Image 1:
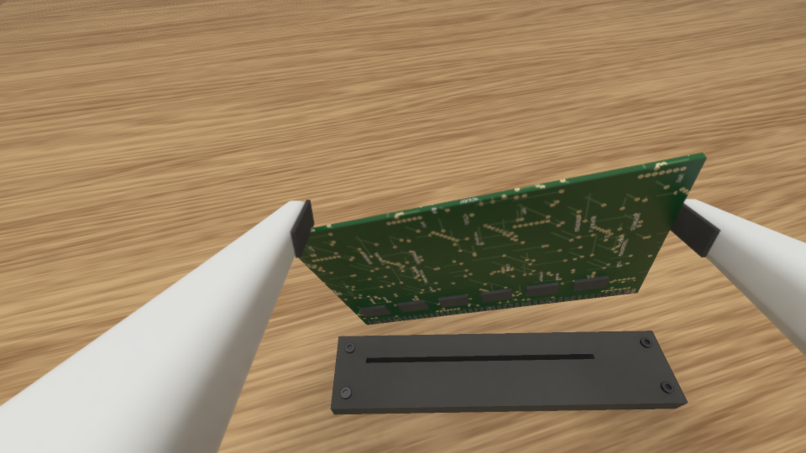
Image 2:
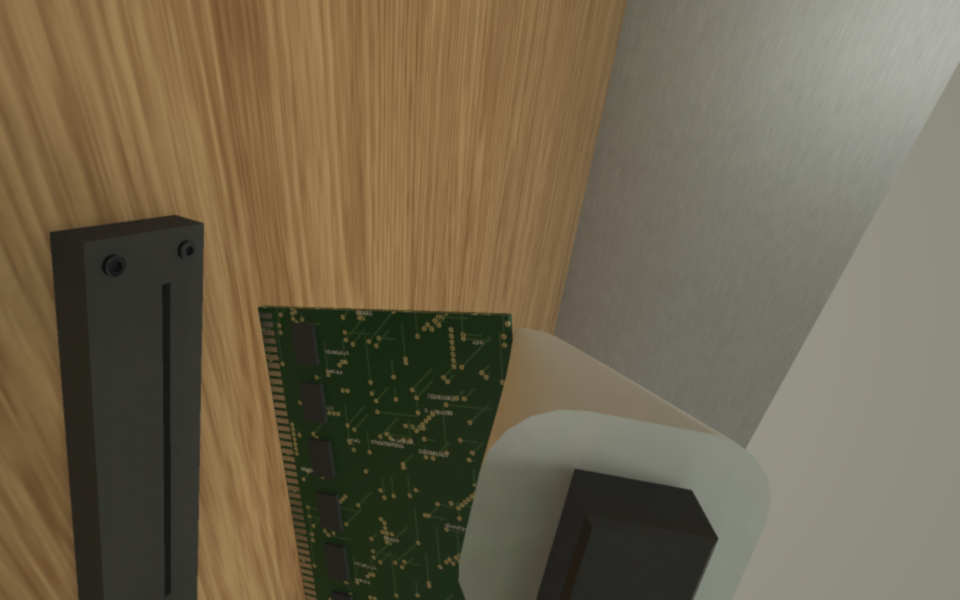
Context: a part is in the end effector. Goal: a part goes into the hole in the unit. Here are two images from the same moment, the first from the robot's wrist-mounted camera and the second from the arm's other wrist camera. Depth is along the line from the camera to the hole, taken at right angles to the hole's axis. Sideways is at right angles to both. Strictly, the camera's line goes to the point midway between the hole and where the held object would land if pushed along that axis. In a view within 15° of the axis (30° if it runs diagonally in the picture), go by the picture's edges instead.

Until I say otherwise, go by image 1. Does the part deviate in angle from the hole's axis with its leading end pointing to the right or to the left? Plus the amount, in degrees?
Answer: 12 degrees right
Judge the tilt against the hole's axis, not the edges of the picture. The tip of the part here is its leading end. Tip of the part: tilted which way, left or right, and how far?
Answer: 12° to the right
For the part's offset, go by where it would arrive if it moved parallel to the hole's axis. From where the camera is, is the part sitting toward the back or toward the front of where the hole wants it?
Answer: back
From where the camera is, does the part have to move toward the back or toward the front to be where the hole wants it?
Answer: front
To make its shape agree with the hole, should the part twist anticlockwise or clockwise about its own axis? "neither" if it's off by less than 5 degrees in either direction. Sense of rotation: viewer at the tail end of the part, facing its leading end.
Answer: neither
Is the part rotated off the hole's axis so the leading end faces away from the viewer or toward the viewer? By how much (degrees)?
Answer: 11 degrees away
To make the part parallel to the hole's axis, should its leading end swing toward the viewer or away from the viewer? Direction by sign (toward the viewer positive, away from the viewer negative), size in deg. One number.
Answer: 11
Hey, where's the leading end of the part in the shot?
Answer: (490, 308)
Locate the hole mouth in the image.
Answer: (480, 358)
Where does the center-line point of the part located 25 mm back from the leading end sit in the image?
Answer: (482, 275)
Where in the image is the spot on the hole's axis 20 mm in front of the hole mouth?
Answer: (488, 338)
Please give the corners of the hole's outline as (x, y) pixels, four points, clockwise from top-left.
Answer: (370, 357), (588, 353), (590, 359), (370, 363)
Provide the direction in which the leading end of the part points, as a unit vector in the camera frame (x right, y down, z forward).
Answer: [0.29, 0.57, 0.77]
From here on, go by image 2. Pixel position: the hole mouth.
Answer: (167, 457)
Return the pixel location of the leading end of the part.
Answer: (289, 488)
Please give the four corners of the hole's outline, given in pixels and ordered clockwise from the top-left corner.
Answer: (162, 292), (170, 290), (171, 587), (164, 593)
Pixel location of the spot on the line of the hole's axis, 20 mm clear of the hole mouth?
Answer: (231, 484)
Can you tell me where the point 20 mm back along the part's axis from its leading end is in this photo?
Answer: (356, 501)
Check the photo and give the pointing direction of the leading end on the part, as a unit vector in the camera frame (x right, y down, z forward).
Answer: [-0.93, -0.02, 0.38]
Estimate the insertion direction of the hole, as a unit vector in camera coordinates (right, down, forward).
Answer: [-0.93, -0.27, 0.24]
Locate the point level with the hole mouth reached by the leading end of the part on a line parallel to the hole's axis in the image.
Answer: (185, 444)
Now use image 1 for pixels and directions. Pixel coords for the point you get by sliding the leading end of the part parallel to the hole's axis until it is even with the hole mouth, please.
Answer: (477, 344)
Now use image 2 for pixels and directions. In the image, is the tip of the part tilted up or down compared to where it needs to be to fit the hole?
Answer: down
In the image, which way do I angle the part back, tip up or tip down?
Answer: Tip up
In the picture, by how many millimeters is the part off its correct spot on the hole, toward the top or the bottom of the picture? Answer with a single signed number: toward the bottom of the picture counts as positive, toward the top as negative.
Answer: -4 mm
